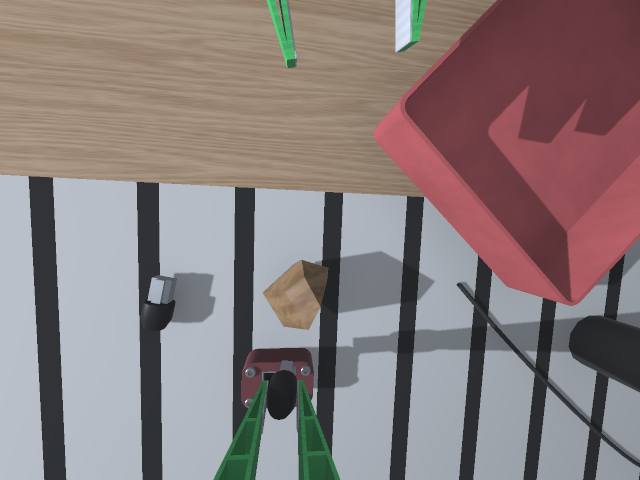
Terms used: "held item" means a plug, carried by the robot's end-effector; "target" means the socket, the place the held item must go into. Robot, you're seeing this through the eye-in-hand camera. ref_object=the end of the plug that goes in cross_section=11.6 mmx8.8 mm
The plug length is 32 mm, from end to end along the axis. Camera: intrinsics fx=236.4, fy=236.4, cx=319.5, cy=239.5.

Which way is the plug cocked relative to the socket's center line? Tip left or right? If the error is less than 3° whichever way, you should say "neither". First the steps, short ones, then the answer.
Tip at [286, 370]
30 mm back along its center line: [280, 404]
If it were straight, that would be at [285, 408]
The difference has a component of 5.6 px left
At about 2.09 px/mm, that's 5.6 / 2.09 = 2.7 mm
Its rear end leans asin(2.7 / 30) = 5° that way, so its tip points right
Final answer: Right
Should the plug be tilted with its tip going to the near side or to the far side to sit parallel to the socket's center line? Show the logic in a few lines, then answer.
If it were straight, the plug would be seen about 33° from end-on
It's seen about 29° from end-on
Its rear end leans 33 - 29 = 4° to the near side, so its tip points to the far side
Final answer: Near side
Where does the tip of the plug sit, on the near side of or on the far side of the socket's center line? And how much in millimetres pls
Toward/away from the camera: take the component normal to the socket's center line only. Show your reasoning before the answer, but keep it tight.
Tip at [286, 370], socket at [268, 381]
Gap along the axis ≈ 8.1 mm
Pushed straight in, it lands at [287, 362]
Its miss has a component of 20.0 px to the near side
Scale that way ≈ 1.5 px/mm
Offset = 20.0 / 1.5 = 13.3 mm
Final answer: 13.3 mm to the near side
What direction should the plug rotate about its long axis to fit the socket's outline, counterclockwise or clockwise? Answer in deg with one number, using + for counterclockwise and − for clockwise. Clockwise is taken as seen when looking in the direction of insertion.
1
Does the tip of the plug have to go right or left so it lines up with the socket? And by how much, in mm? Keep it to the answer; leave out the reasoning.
10.5 mm left
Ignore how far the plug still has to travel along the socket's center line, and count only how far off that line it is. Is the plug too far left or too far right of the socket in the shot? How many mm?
Right, 10.5 mm
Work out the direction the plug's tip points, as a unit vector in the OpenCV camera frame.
[-0.03, 0.00, 1.00]
